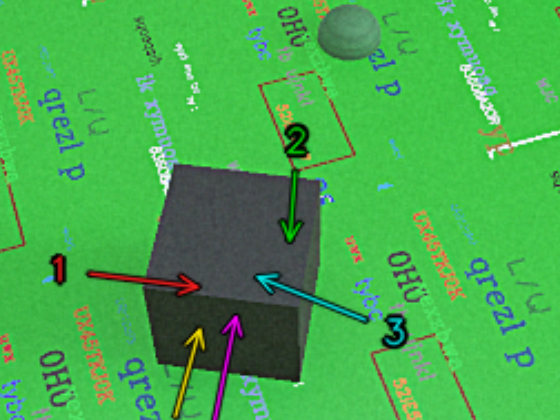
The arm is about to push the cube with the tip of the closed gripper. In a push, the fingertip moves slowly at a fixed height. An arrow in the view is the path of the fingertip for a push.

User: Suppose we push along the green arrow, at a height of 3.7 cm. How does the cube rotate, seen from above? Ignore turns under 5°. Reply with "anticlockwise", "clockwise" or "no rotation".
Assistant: clockwise
